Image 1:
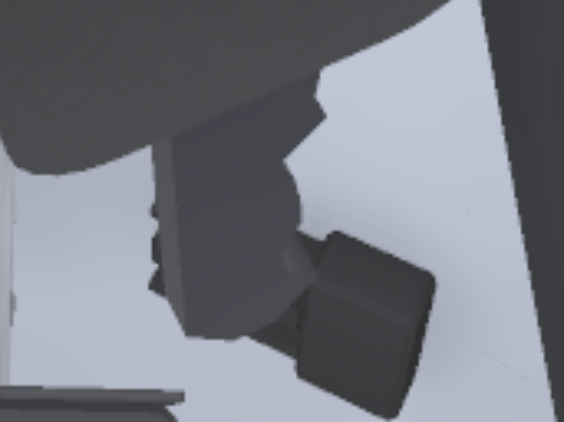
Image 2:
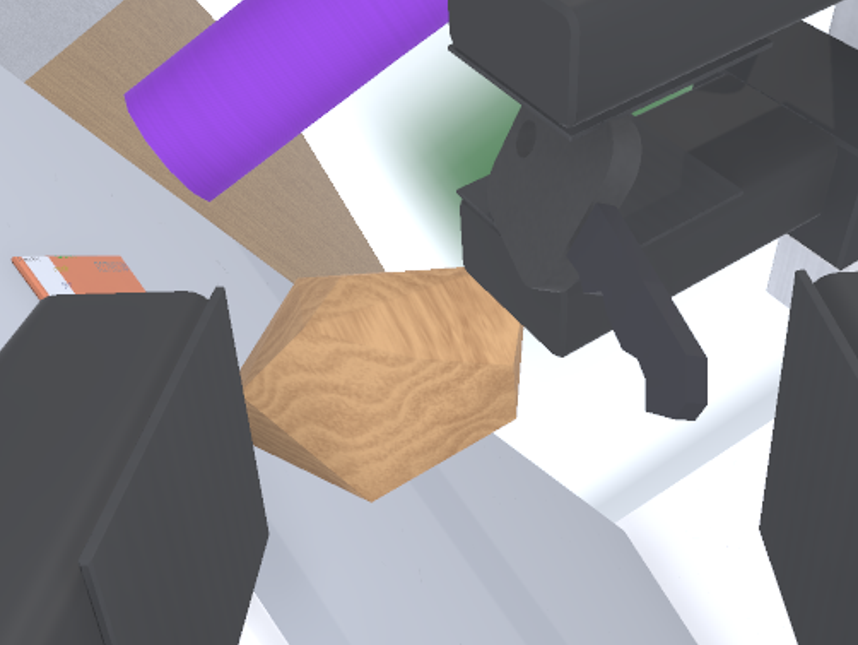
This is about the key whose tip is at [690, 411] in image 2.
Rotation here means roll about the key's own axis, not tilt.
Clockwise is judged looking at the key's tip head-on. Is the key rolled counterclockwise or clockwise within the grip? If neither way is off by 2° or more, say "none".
clockwise
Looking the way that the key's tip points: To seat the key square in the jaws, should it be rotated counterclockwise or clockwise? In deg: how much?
26° clockwise
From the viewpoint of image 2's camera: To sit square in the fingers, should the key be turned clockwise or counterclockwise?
counterclockwise
